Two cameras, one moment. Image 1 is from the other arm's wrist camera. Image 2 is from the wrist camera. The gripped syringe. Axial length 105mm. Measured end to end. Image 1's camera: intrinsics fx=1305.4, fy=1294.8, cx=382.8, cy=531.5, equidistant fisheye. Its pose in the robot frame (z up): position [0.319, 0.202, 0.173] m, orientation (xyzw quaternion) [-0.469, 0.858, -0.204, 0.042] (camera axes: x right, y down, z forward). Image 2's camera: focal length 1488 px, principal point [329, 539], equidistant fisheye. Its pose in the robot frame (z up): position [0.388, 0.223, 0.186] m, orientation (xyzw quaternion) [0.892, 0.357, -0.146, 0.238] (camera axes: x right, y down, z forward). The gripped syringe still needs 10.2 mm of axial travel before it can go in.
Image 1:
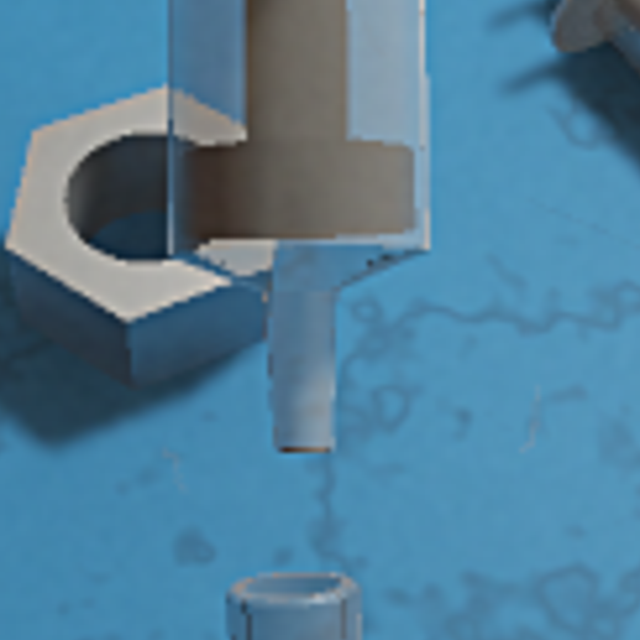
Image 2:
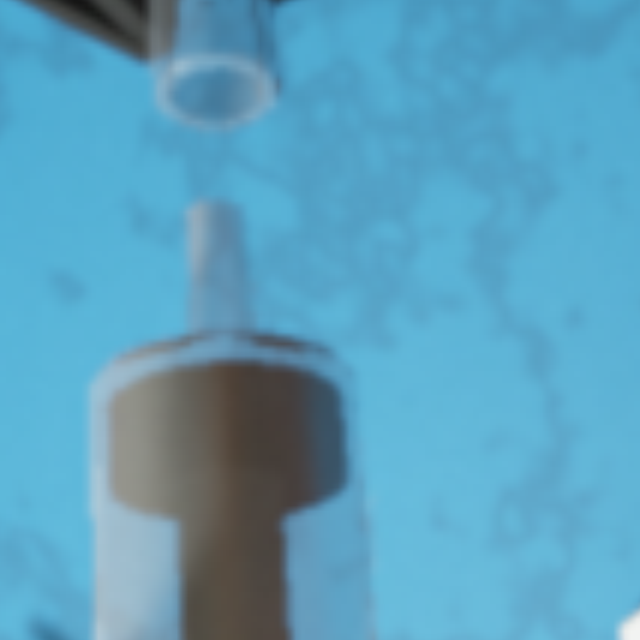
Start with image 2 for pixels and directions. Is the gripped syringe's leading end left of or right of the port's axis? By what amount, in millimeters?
0.5 mm left
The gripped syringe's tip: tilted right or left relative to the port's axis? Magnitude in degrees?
1° right
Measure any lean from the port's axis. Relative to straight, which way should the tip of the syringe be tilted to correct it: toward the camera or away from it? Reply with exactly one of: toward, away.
away
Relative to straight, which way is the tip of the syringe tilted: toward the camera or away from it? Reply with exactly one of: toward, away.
toward
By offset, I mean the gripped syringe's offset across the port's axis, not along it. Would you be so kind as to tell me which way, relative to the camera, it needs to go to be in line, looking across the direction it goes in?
Toward the camera
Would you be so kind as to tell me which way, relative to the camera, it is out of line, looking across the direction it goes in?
Away from the camera
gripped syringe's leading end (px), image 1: [303, 450]
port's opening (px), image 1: [292, 585]
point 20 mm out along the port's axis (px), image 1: [277, 325]
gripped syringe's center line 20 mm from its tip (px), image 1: [298, 190]
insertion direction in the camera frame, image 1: [0.04, 0.98, 0.19]
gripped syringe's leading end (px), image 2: [217, 213]
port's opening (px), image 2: [217, 95]
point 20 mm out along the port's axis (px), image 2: [229, 308]
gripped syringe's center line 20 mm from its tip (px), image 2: [227, 448]
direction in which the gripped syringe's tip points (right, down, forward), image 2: [-0.07, -0.95, 0.30]
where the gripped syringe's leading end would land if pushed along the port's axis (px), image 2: [211, 109]
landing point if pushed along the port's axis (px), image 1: [310, 579]
